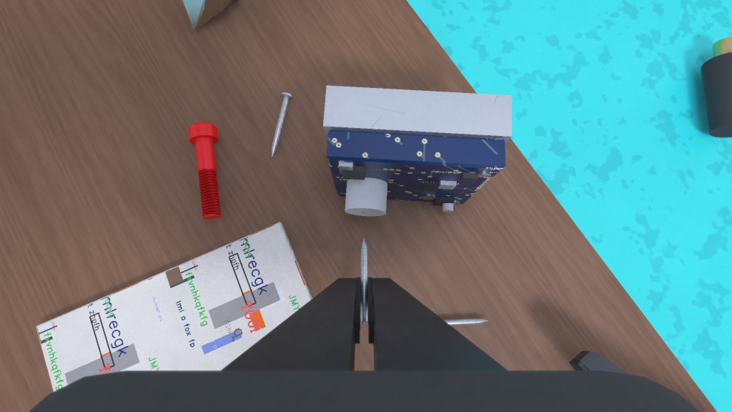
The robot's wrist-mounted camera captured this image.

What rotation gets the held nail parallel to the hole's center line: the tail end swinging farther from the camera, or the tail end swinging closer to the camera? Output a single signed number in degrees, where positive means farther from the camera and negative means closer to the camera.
+1
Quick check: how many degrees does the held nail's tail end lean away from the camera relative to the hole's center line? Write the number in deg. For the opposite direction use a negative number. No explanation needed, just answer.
-1
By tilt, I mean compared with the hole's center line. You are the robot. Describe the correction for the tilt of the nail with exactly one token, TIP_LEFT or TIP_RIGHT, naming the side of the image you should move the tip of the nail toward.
TIP_RIGHT
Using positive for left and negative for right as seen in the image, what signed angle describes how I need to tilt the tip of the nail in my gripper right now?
-3°
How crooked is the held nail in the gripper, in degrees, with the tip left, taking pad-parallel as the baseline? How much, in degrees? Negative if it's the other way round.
0
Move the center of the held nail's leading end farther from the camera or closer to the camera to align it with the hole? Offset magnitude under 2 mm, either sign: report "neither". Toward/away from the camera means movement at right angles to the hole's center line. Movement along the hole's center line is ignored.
neither
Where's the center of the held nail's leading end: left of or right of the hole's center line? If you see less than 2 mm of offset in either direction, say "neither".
neither
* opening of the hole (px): (365, 212)
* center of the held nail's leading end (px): (364, 238)
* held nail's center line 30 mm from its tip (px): (364, 321)
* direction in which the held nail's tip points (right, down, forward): [0.00, -0.97, 0.23]
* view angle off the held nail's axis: 81 degrees
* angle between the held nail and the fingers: 66 degrees
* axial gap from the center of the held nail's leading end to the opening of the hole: 10 mm
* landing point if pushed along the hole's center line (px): (365, 212)
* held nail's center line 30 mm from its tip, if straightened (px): (359, 320)
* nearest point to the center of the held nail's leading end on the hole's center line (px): (363, 238)
